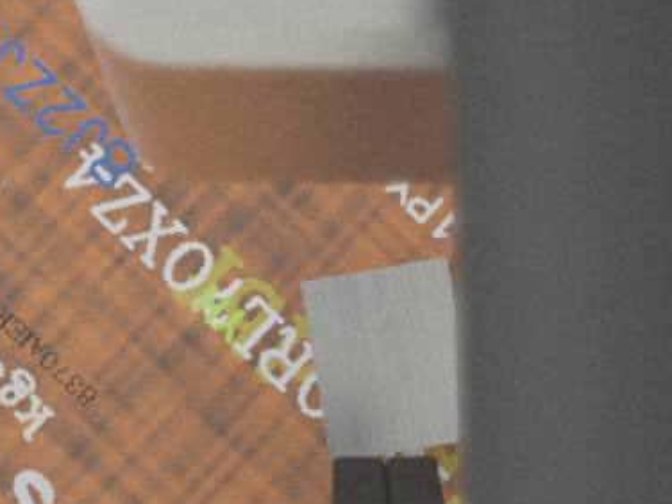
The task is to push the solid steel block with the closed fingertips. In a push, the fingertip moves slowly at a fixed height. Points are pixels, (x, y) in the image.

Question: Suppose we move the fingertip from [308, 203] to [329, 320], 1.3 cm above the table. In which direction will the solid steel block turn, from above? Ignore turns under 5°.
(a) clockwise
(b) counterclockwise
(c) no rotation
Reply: b
